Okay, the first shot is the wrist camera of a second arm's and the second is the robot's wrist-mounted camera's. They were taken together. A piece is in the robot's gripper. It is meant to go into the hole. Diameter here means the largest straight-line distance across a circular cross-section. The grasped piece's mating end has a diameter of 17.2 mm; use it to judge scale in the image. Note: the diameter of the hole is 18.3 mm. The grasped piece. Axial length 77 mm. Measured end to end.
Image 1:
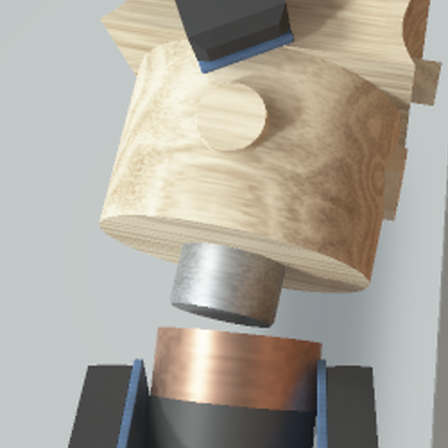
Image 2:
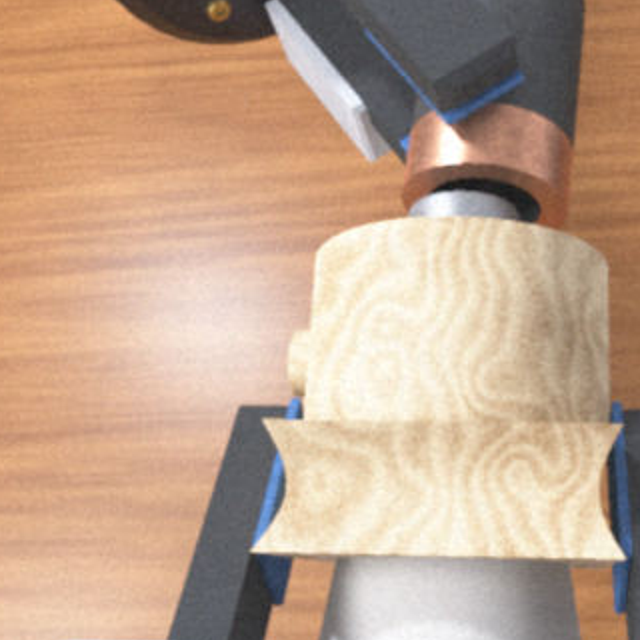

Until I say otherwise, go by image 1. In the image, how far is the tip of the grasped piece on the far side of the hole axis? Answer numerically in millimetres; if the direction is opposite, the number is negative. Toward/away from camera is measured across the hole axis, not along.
-2.2
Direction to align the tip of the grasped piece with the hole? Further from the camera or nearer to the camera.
further
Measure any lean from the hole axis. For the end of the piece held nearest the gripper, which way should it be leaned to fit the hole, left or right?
left
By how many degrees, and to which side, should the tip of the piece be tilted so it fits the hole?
7° to the right
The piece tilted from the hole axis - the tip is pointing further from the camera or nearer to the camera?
nearer
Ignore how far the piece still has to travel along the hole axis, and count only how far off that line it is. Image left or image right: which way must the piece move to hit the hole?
Image right
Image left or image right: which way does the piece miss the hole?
Image left
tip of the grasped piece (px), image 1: x=220, y=315
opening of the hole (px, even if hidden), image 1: x=240, y=335
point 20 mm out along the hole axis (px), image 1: x=252, y=215
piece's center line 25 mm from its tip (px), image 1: x=254, y=169
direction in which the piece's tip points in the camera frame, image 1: [-0.21, 0.96, -0.18]
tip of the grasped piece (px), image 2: x=464, y=212
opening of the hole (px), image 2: x=484, y=206
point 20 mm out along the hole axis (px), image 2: x=470, y=322
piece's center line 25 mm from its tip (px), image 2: x=459, y=368
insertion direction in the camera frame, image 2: [0.11, -0.92, 0.38]
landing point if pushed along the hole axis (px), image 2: x=466, y=196
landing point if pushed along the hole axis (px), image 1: x=219, y=333
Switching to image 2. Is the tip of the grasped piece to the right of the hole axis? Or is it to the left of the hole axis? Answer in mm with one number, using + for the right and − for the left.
-3.1
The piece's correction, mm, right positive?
3.1 mm
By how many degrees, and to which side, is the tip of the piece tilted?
5° to the left
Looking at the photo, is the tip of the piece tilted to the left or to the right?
To the left.
